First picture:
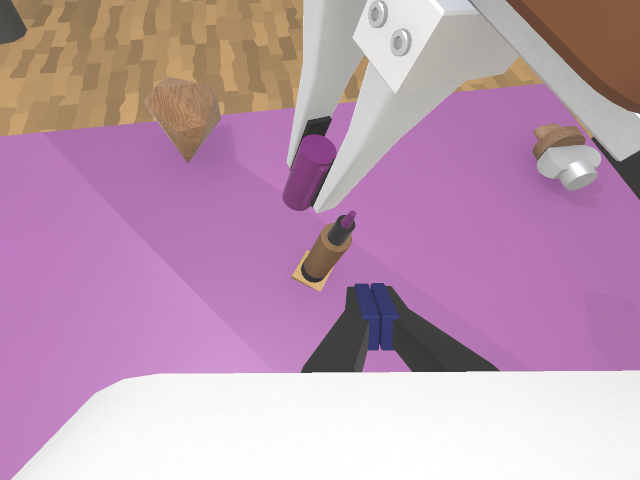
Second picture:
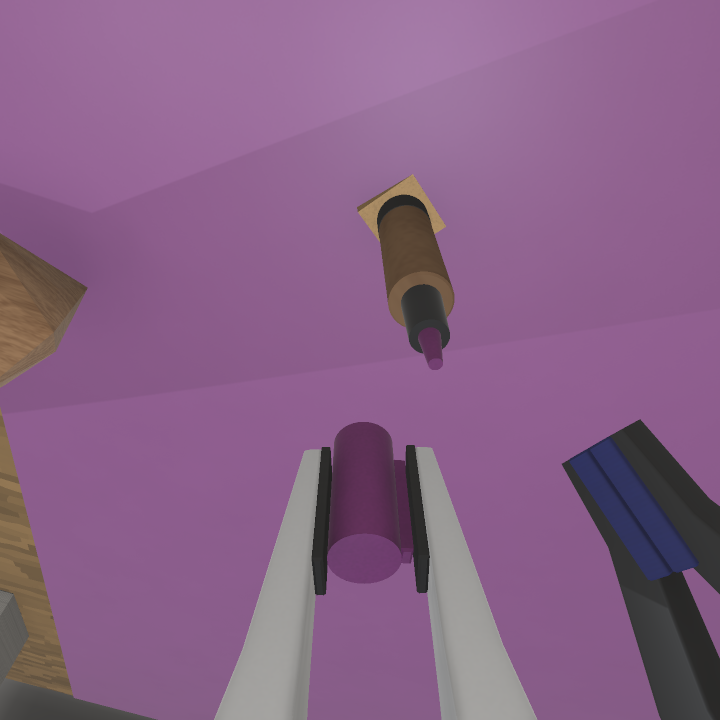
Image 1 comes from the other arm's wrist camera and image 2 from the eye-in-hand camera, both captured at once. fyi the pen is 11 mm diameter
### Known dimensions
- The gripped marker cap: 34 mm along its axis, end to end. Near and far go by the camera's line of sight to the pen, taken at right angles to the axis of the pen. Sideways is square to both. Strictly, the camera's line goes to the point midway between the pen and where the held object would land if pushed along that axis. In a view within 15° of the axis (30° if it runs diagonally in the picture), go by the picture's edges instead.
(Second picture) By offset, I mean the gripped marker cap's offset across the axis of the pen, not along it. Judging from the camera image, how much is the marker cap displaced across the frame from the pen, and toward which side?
18.9 mm toward the left
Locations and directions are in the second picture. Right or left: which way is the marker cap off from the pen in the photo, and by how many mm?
Left, 18.9 mm
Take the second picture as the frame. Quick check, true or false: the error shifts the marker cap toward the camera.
False
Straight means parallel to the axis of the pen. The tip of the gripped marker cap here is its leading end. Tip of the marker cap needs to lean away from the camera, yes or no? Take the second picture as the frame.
No
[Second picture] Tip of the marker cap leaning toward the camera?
No
